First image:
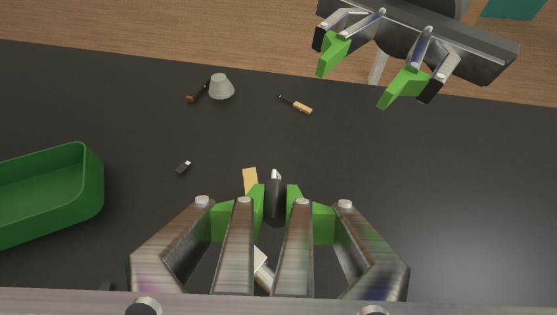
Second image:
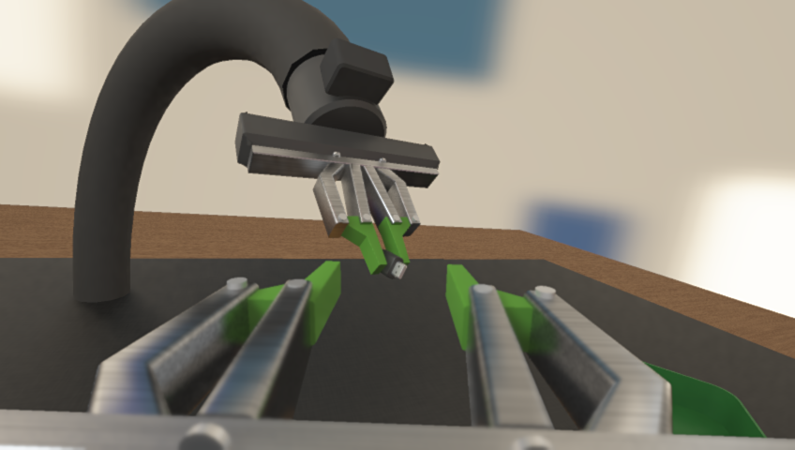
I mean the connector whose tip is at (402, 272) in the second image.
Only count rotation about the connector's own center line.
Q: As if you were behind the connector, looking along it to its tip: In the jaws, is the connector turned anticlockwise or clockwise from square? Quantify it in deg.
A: Anticlockwise, 24°

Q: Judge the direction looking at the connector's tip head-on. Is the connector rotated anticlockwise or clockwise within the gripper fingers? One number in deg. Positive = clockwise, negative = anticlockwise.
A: +24

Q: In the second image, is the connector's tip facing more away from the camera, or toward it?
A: Toward

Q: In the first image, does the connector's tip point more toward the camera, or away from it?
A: Away

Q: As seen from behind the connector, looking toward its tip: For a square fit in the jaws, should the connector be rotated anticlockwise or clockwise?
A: Clockwise
